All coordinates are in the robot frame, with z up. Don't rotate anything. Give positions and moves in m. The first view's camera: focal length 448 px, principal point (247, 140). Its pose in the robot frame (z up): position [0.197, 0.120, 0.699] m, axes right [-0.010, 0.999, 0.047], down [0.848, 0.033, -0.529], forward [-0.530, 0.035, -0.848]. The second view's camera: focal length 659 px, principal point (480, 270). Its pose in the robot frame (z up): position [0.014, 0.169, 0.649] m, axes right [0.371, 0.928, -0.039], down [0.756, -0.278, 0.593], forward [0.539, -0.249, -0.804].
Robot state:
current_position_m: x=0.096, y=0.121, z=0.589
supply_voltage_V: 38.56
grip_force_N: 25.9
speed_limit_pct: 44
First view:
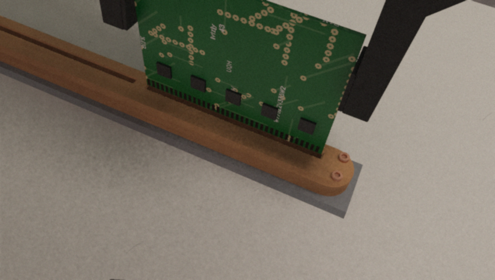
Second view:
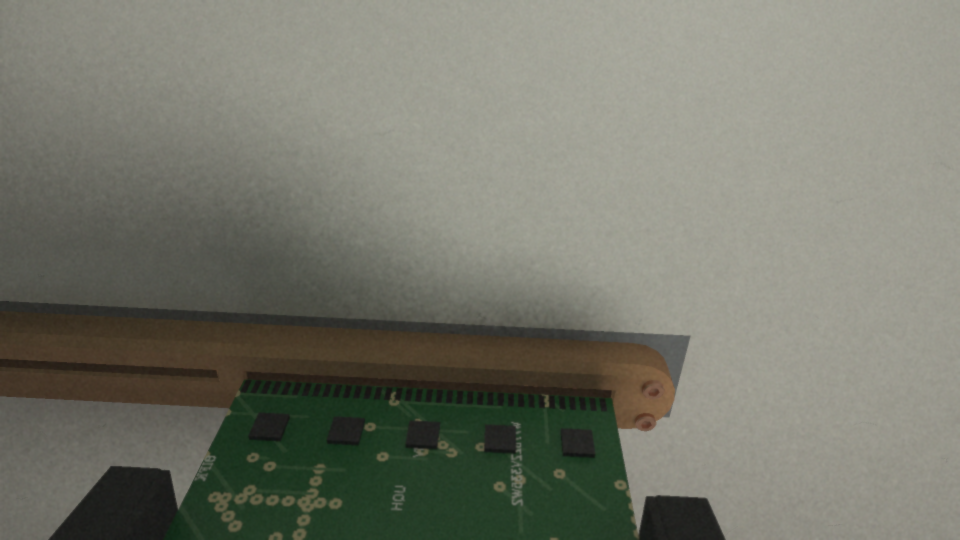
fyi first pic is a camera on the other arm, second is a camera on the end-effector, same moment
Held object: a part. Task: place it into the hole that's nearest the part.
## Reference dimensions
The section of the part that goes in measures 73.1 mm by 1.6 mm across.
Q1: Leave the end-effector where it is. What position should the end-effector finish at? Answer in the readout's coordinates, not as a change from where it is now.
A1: x=0.096, y=0.121, z=0.589
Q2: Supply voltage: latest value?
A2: 38.56 V
